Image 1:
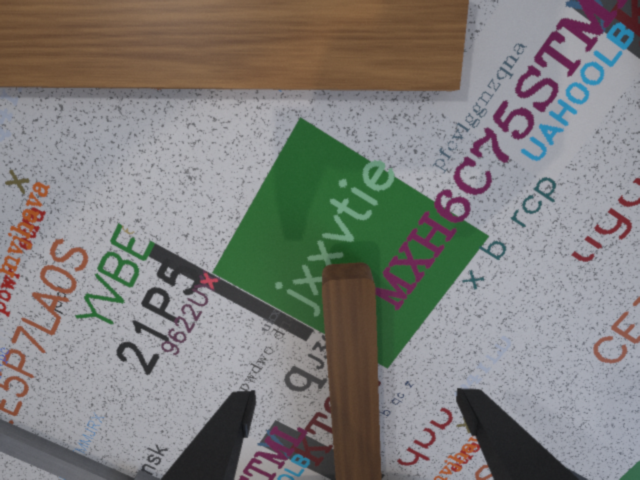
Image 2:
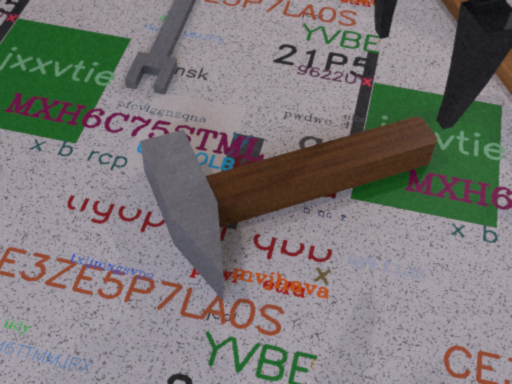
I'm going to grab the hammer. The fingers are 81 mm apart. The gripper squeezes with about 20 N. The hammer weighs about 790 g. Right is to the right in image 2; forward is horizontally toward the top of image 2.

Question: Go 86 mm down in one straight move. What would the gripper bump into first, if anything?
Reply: The table
